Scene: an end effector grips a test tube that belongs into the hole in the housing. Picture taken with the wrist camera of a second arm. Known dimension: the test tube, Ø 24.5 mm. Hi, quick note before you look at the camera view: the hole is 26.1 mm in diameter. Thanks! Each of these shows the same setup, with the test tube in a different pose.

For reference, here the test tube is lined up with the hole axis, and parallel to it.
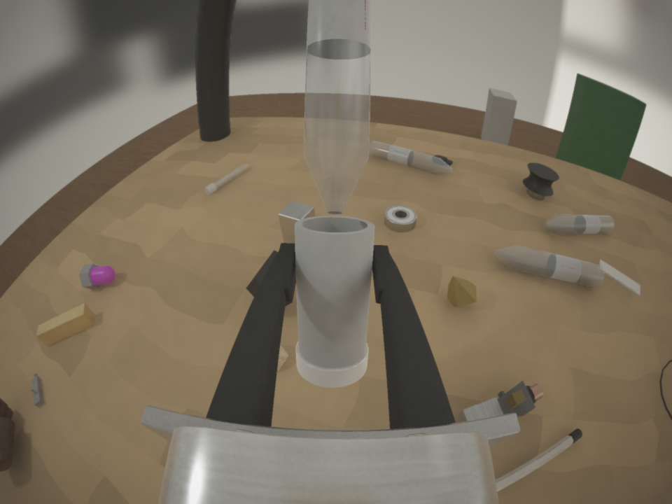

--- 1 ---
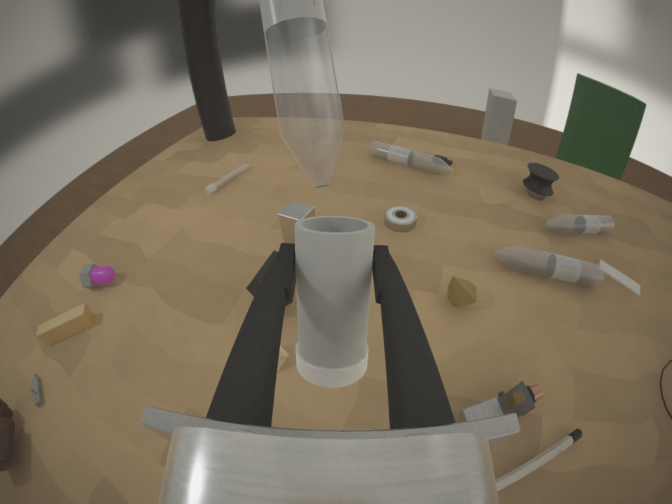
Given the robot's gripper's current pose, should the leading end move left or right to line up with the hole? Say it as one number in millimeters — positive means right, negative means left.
5.3

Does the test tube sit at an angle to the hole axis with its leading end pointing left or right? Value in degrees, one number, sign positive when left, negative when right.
-10.3
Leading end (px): [321, 186]
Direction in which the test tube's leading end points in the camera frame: [0.16, 0.93, 0.34]

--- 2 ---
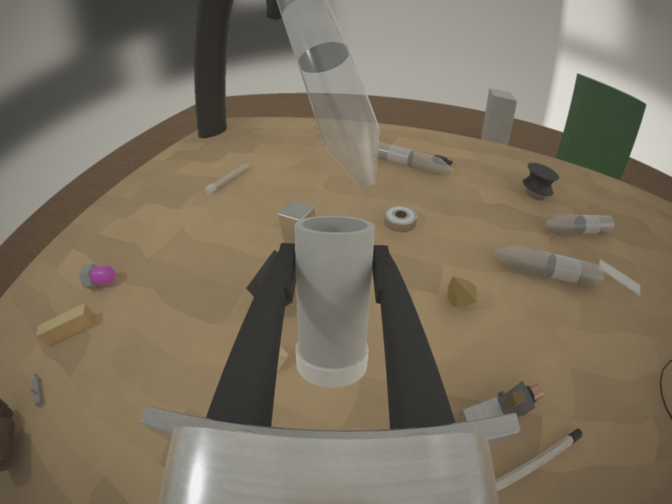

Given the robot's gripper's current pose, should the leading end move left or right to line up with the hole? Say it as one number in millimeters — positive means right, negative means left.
-12.8

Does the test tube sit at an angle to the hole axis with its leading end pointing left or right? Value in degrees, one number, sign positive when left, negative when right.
-18.8
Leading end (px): [367, 186]
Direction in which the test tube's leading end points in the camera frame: [0.29, 0.96, 0.05]

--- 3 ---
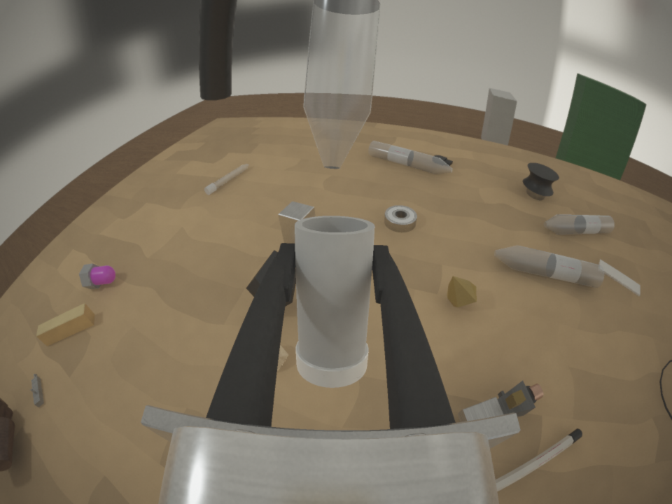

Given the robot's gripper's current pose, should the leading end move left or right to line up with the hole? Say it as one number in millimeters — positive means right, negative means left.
1.5

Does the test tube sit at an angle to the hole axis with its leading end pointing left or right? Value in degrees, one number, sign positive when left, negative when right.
3.6
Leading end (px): [331, 167]
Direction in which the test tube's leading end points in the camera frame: [-0.09, 0.90, 0.42]

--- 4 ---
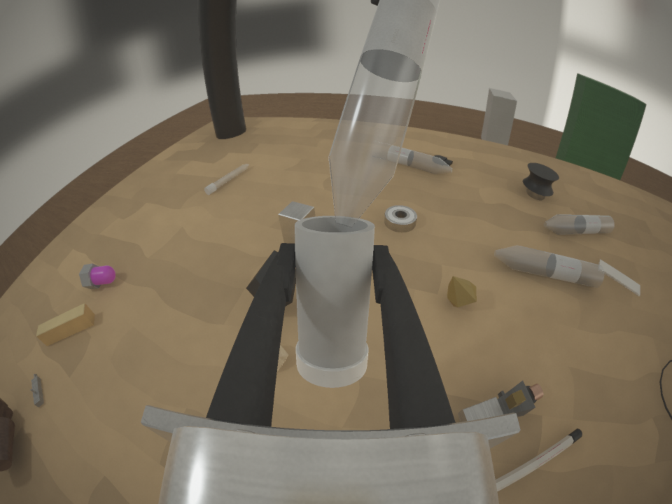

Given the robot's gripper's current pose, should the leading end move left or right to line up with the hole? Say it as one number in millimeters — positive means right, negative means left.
-3.4

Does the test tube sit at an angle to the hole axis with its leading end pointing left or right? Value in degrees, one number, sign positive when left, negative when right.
14.9
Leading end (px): [343, 224]
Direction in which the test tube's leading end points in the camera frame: [-0.28, 0.95, 0.15]

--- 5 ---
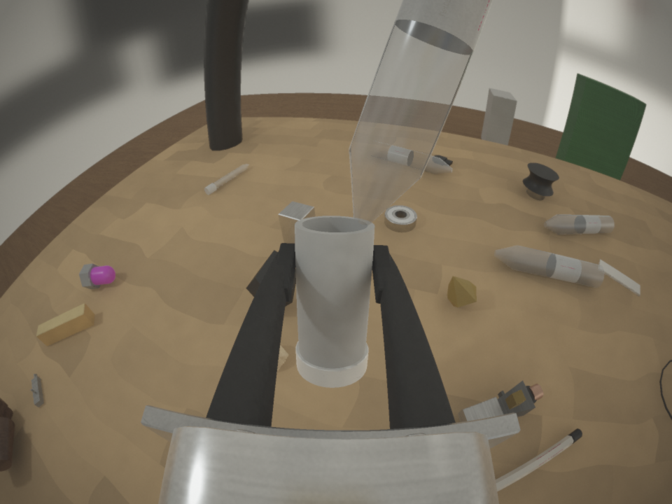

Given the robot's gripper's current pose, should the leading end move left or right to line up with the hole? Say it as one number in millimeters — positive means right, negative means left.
-10.0

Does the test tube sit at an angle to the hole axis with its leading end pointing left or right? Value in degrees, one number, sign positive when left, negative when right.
17.0
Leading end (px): [362, 220]
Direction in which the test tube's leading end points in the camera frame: [-0.30, 0.80, 0.52]

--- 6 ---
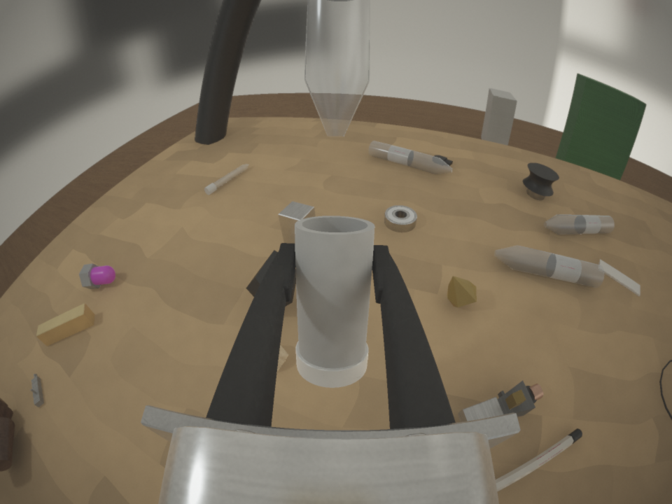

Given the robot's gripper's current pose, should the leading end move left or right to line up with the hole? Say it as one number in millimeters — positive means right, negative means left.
0.4

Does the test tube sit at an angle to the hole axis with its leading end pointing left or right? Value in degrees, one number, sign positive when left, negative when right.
0.0
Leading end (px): [335, 136]
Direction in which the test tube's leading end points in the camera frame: [-0.02, 0.95, 0.32]

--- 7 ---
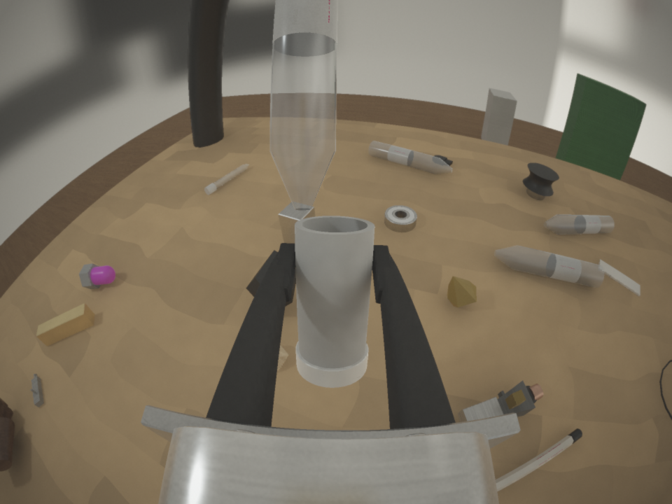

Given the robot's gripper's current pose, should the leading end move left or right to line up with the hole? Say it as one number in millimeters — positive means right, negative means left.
12.4

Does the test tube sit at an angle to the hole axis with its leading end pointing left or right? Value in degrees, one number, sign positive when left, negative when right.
-0.5
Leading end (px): [302, 209]
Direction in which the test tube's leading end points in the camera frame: [-0.01, 0.96, 0.27]
